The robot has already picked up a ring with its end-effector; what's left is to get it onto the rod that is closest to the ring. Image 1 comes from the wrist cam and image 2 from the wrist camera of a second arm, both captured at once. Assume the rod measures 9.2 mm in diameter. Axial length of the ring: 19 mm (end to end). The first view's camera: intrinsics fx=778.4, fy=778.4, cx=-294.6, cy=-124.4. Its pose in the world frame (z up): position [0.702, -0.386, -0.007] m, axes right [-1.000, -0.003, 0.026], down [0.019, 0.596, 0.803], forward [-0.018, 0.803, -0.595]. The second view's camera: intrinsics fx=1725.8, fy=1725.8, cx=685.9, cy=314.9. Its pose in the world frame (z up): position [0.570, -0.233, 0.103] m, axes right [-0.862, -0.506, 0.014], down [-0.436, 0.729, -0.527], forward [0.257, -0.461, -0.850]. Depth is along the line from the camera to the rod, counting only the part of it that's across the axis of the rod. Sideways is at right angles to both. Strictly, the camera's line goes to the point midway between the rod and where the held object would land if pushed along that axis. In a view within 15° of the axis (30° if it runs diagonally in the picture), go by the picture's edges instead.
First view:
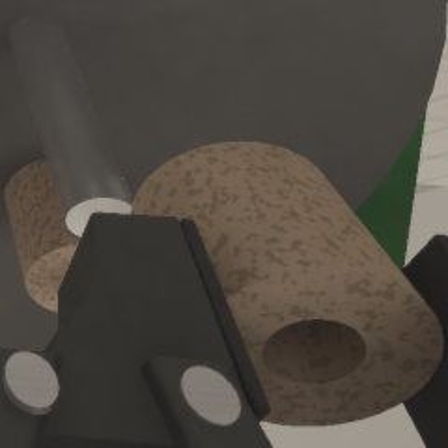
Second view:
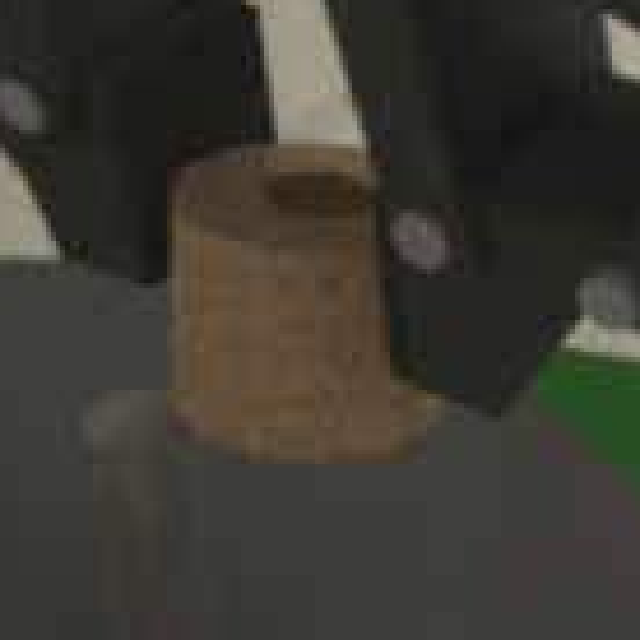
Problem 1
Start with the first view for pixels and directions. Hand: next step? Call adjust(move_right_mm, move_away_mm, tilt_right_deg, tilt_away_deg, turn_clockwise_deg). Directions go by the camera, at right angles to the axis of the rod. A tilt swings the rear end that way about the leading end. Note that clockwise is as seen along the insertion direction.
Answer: adjust(-14.9, 0.8, -3, 9, 0)
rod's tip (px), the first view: (100, 219)
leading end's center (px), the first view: (228, 213)
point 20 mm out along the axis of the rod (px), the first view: (155, 372)
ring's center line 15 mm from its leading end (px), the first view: (292, 318)
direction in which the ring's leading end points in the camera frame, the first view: [0.14, -0.38, 0.91]
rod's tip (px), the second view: (140, 421)
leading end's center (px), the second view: (311, 392)
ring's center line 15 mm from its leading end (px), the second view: (316, 237)
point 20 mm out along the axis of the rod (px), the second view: (115, 229)
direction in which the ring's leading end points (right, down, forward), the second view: [-0.13, 0.89, 0.44]
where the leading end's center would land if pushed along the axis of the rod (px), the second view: (312, 422)
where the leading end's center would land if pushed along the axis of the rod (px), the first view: (216, 190)
